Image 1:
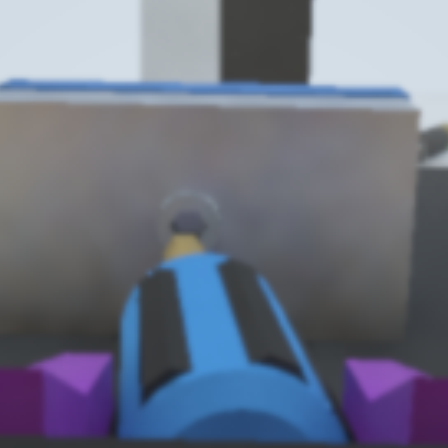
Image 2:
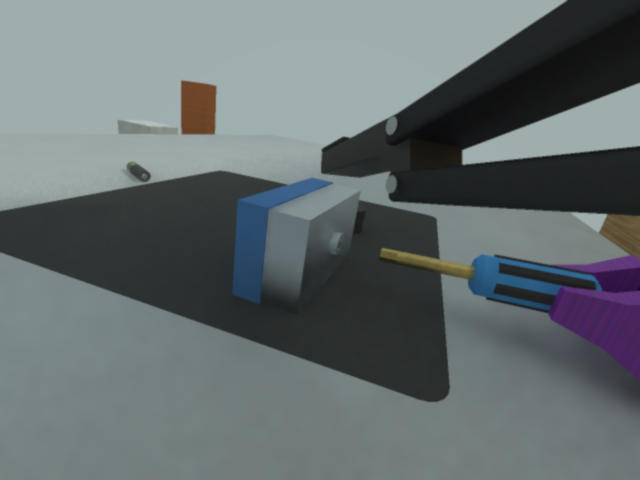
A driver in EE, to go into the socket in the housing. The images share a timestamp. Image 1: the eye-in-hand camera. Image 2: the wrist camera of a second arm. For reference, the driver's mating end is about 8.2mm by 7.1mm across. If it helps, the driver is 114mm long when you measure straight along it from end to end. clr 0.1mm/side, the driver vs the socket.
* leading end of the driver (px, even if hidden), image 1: (184, 252)
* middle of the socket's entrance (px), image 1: (188, 226)
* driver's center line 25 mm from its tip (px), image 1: (190, 281)
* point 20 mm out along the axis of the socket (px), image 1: (184, 247)
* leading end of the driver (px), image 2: (380, 254)
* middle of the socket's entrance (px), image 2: (340, 244)
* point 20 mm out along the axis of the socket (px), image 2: (370, 252)
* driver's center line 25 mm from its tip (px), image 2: (422, 262)
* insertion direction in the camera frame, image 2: [-0.92, -0.26, 0.29]
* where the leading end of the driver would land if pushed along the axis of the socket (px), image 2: (340, 243)
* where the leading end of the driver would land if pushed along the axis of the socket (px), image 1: (189, 223)
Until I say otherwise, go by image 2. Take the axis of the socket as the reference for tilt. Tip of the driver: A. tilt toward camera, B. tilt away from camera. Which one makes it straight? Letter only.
B
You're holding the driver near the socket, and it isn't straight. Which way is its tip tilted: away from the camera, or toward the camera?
toward
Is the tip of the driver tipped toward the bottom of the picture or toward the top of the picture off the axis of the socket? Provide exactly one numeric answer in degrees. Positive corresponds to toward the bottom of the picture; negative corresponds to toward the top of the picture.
+4
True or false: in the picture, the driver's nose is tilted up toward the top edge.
False
